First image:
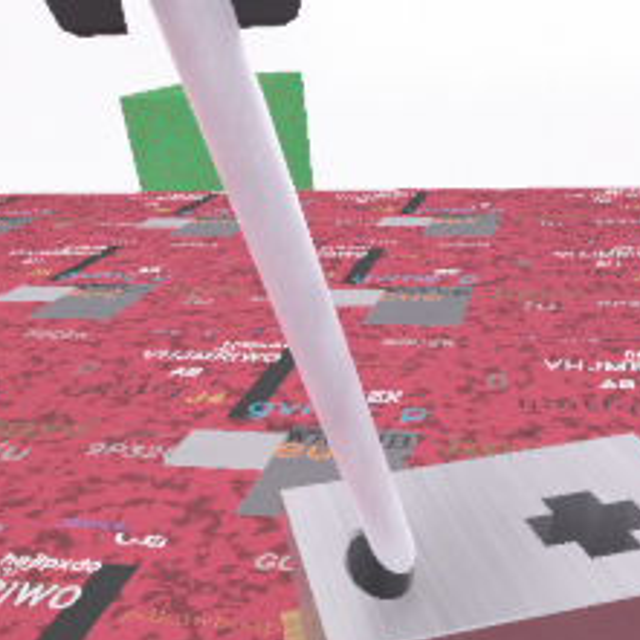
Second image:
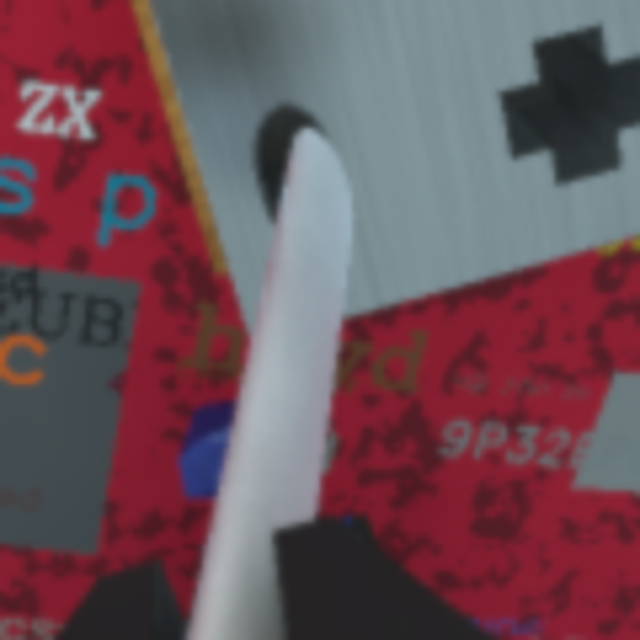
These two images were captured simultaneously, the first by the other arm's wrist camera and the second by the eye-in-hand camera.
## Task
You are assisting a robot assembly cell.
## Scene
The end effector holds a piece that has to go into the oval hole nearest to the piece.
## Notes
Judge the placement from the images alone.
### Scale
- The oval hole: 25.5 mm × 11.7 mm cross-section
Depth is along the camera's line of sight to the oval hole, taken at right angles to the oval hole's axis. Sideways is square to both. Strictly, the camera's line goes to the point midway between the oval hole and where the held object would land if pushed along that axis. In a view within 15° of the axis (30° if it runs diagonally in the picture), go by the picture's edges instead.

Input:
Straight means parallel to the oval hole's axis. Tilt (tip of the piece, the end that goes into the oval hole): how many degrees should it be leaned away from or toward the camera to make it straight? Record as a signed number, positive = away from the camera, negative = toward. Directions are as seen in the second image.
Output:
6°
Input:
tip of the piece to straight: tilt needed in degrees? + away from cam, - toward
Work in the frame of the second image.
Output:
+6°
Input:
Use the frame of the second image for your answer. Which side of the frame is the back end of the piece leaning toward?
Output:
Left
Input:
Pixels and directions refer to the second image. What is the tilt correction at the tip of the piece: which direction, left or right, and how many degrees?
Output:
Left, 16°
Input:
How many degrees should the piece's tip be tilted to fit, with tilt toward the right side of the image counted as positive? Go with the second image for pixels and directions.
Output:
-16°
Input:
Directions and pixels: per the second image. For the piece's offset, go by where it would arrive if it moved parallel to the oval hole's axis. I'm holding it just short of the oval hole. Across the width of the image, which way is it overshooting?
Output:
To the right.
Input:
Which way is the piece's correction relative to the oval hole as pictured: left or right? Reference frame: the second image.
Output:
Left
